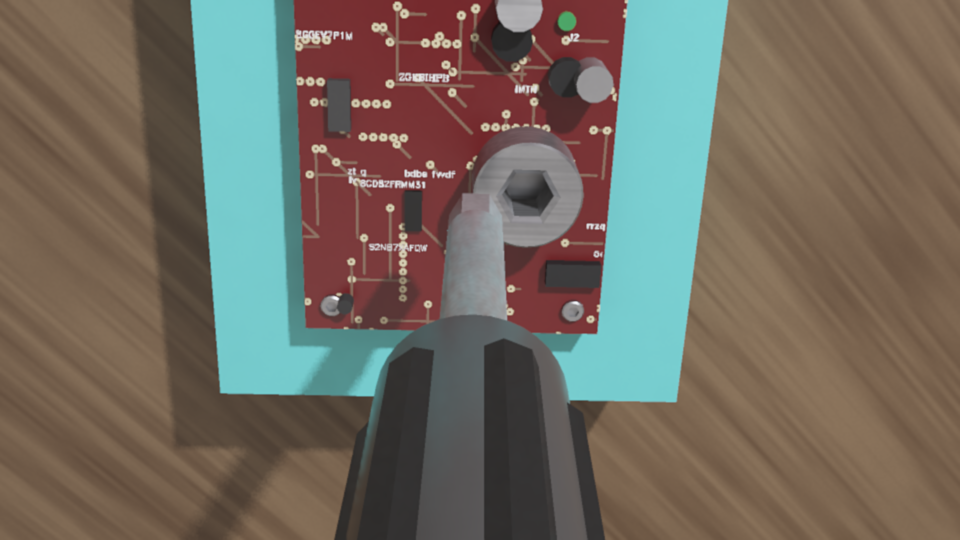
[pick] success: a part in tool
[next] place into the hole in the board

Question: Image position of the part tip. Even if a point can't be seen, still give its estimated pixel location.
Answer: (475, 214)

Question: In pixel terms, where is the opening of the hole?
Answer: (528, 197)

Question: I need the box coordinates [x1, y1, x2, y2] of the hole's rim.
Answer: [503, 175, 553, 218]

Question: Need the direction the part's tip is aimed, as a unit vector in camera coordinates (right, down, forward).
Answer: [0.01, -0.39, 0.92]

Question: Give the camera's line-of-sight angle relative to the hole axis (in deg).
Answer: 19

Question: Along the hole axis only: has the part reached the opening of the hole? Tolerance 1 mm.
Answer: no

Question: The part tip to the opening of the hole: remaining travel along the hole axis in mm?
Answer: 11.8 mm

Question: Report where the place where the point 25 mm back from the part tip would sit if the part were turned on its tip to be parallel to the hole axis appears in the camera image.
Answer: (478, 273)

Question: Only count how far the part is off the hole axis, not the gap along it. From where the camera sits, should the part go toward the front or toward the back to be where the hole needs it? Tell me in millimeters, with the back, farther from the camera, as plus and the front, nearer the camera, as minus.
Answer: +2.3 mm

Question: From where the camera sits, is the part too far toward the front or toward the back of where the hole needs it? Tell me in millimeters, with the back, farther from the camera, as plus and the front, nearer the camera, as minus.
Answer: -2.3 mm

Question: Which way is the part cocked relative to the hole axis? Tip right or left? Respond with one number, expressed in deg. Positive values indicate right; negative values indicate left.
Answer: 1

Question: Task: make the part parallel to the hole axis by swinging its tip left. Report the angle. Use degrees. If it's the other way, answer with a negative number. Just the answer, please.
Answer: 1

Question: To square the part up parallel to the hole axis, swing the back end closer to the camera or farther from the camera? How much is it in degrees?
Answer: 0 degrees

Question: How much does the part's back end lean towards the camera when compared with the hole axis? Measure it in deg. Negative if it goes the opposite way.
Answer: 0
